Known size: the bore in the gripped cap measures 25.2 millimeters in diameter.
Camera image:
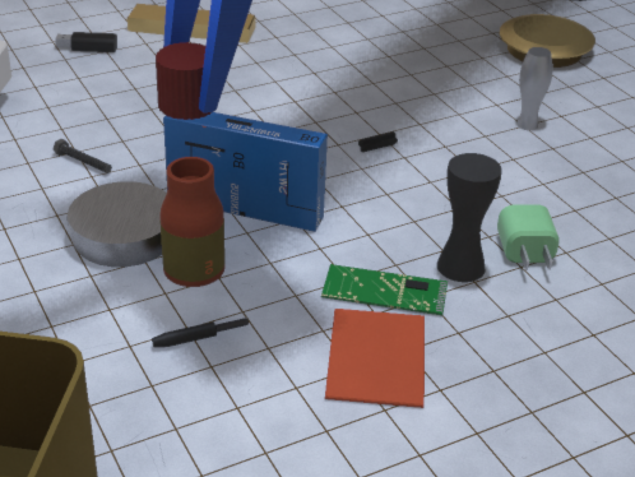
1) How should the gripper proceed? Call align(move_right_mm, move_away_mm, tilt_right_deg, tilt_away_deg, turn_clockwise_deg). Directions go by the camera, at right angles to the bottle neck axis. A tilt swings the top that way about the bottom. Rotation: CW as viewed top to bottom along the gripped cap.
align(0.0, 0.0, 0, 0, 0)
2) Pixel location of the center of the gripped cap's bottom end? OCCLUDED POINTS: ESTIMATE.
[187, 104]
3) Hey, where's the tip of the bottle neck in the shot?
[190, 168]
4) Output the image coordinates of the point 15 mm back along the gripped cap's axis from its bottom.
[186, 78]
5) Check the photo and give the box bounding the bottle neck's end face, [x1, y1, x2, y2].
[167, 156, 212, 181]
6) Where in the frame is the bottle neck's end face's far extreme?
[189, 156]
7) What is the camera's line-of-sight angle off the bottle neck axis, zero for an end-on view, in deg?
57
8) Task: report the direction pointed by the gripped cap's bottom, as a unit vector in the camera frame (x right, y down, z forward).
[-0.02, 0.81, 0.58]
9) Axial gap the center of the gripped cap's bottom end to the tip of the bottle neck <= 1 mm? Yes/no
No
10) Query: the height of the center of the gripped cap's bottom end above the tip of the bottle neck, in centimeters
3.83
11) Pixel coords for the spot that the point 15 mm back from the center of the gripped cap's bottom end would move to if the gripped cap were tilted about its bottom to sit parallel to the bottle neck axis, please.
[186, 78]
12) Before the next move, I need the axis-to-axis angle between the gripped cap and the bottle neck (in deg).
0
